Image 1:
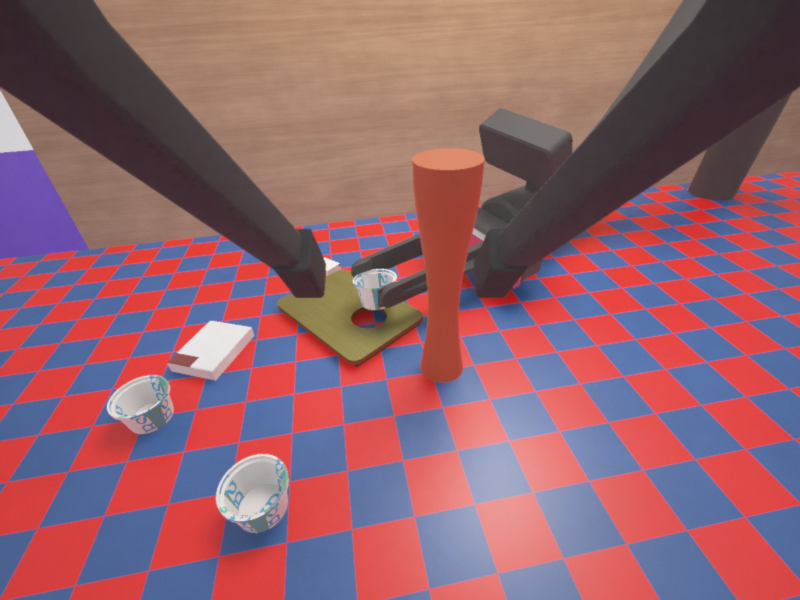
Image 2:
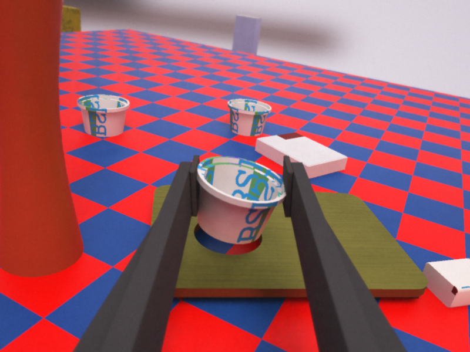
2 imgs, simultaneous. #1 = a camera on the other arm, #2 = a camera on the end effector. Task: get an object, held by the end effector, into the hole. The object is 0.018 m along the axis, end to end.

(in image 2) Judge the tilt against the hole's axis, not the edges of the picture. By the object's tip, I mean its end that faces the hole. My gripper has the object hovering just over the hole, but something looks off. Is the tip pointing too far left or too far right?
Too far left.
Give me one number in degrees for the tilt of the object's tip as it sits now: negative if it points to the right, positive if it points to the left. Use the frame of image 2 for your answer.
+7°
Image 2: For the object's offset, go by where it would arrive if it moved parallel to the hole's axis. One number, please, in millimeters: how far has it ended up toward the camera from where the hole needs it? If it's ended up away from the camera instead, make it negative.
+8.3 mm
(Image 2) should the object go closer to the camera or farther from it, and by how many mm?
farther from the camera, 8.3 mm
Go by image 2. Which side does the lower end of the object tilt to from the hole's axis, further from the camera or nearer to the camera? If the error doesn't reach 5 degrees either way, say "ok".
ok
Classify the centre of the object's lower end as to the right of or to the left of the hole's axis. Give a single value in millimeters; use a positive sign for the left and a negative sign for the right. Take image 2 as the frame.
0.0
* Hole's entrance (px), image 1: (368, 316)
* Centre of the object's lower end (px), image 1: (377, 301)
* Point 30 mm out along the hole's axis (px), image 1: (365, 281)
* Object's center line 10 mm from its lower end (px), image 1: (376, 289)
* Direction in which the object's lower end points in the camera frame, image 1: [0.09, 0.87, 0.49]
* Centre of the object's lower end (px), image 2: (229, 223)
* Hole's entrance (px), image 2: (228, 233)
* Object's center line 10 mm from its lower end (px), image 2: (236, 199)
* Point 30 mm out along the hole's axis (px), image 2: (238, 161)
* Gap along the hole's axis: 9.9 mm
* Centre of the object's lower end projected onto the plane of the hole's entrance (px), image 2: (226, 246)
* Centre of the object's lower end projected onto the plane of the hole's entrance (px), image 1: (378, 312)
